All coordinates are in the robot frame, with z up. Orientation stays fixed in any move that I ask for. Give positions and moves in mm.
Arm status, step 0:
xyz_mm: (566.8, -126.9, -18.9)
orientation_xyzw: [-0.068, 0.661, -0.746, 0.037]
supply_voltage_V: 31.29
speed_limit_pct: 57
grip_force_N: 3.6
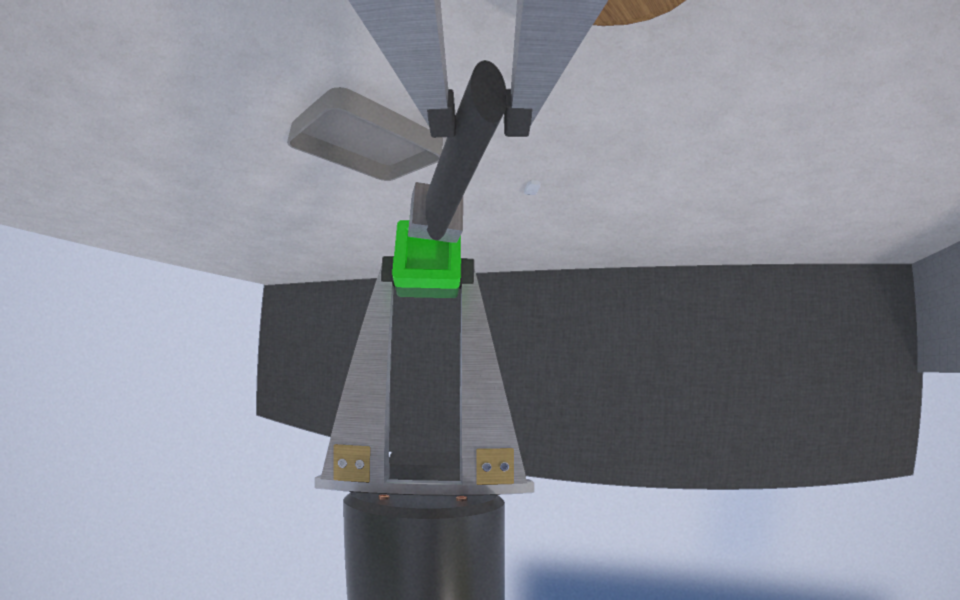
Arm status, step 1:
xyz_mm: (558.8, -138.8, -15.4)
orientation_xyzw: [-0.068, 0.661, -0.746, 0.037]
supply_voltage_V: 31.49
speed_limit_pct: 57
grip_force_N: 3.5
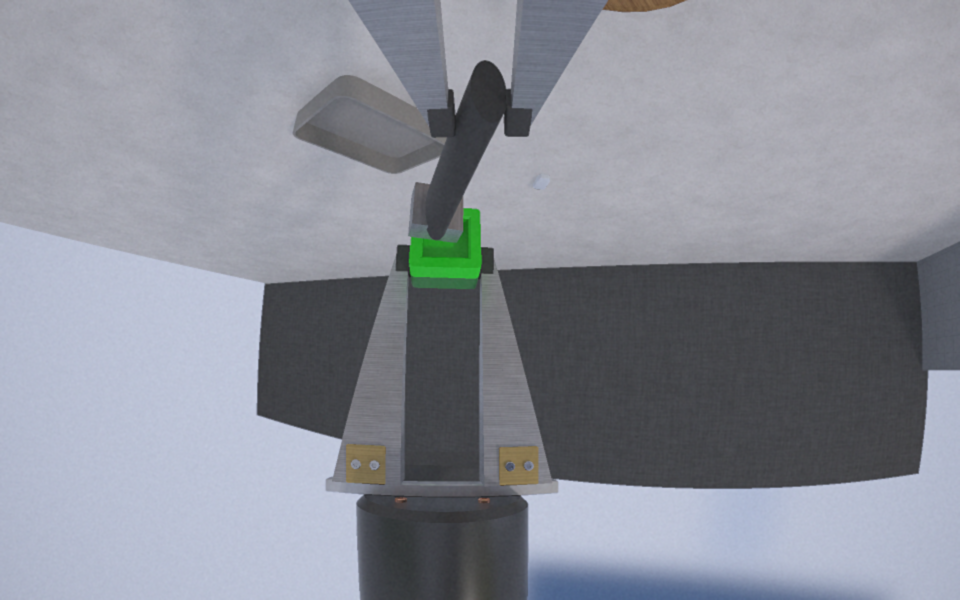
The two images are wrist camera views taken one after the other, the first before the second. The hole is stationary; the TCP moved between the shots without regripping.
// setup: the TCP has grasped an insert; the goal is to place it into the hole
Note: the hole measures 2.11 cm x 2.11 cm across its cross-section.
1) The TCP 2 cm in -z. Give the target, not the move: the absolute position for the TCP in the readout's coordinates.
(558.8, -138.8, -35.4)
